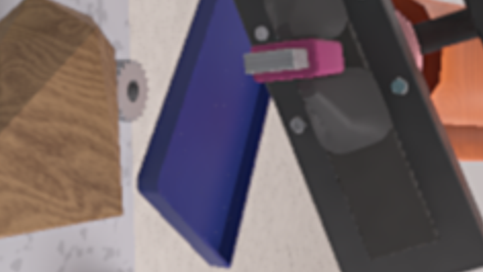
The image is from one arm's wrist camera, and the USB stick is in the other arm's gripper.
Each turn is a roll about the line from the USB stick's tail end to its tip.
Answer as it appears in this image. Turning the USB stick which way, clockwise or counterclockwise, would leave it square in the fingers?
Counterclockwise
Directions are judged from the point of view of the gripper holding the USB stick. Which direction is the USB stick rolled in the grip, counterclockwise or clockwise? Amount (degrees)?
16° counterclockwise
